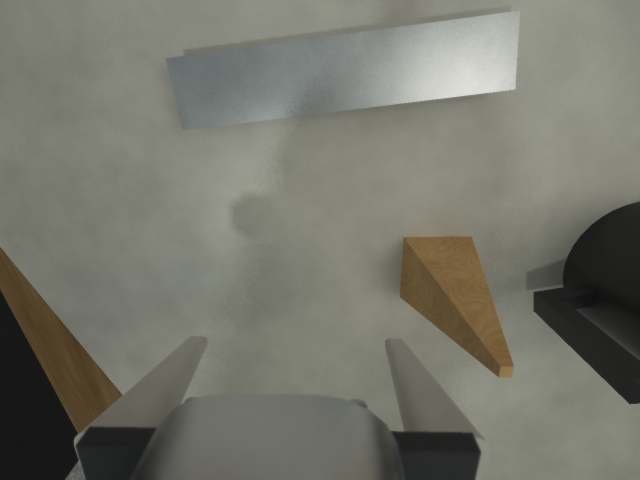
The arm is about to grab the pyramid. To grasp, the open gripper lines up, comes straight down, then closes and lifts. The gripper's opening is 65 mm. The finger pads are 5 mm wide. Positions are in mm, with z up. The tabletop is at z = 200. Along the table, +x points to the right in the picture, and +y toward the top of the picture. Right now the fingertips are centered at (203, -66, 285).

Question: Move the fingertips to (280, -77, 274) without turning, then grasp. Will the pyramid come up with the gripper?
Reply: Yes.

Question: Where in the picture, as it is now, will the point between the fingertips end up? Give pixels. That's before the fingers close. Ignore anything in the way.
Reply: (489, 350)

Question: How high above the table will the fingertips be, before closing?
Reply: 74 mm

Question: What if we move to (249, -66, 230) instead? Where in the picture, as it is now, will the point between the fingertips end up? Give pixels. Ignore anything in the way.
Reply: (394, 277)

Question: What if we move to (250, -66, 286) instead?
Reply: (423, 345)

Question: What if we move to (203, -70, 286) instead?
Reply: (295, 354)

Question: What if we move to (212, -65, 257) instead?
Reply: (320, 302)

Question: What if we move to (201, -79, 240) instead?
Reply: (297, 309)

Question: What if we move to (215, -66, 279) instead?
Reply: (328, 334)

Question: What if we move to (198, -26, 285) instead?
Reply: (276, 241)

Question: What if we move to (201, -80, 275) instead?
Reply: (293, 356)
